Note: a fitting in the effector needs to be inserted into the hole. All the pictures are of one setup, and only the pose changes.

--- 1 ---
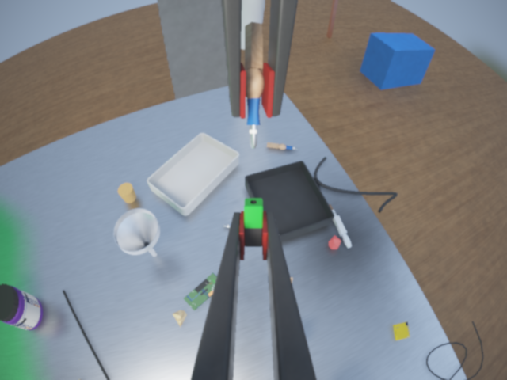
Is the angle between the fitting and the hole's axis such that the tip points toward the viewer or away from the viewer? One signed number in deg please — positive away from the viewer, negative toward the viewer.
-7
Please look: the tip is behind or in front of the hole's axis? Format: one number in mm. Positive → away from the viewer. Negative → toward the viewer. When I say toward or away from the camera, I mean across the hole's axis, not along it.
-1.8
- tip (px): (253, 148)

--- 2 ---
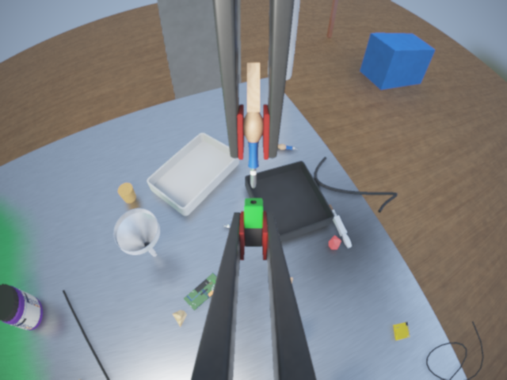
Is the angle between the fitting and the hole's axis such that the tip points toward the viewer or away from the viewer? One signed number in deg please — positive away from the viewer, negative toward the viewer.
0
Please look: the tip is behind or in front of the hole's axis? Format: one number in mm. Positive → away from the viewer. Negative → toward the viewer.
0.0
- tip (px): (253, 187)

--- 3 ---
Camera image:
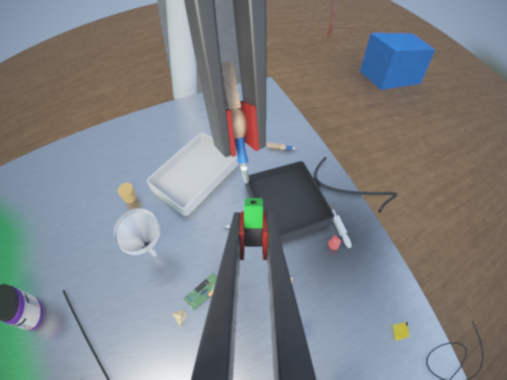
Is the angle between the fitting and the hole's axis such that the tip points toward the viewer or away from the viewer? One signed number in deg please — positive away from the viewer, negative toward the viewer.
-3
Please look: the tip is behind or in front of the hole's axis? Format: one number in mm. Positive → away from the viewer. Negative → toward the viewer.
1.8
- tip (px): (246, 182)

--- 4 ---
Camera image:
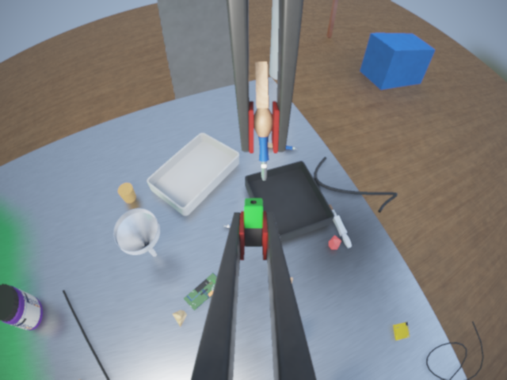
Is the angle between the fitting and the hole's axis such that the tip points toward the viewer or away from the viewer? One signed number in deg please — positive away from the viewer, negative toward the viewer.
-1
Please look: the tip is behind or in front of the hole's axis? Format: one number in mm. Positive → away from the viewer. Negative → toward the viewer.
7.8
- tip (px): (264, 179)

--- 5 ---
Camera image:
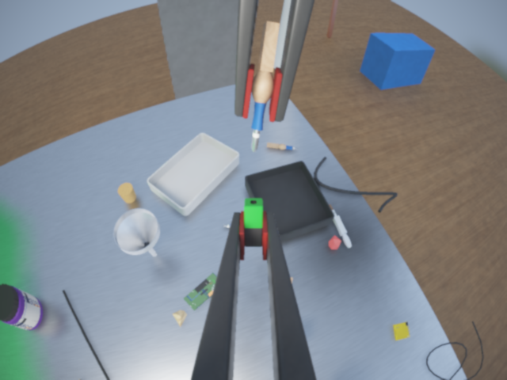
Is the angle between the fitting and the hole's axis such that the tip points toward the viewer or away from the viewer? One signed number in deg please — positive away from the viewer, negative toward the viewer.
1
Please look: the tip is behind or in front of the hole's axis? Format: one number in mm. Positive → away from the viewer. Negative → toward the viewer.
-2.6
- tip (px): (253, 151)

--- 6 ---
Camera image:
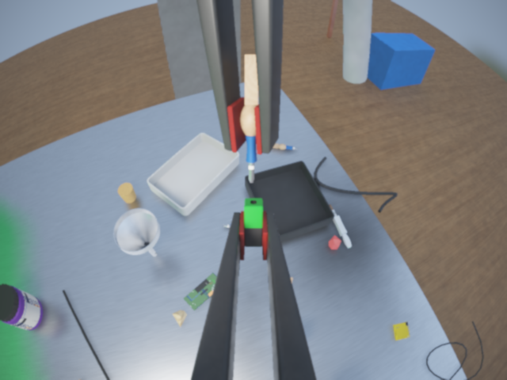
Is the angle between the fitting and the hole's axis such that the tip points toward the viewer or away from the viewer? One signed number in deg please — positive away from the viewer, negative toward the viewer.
0
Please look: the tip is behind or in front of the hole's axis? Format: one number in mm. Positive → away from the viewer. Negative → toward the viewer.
-2.6
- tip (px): (251, 182)

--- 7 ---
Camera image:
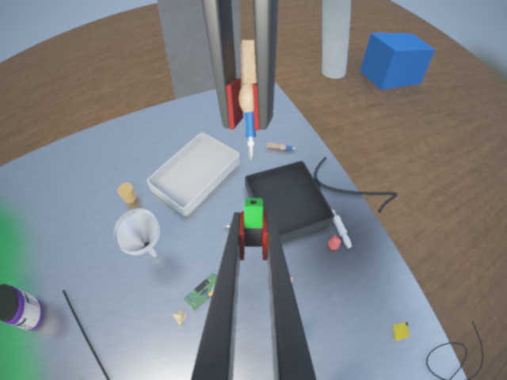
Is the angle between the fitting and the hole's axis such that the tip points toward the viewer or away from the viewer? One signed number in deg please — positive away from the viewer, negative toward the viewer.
-11
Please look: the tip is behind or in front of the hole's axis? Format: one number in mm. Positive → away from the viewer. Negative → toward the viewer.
3.1
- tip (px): (251, 159)

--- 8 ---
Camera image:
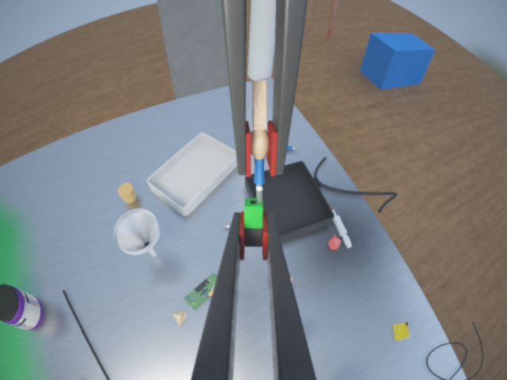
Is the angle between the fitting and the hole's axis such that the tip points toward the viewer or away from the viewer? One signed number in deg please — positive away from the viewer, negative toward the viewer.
1
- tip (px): (259, 201)
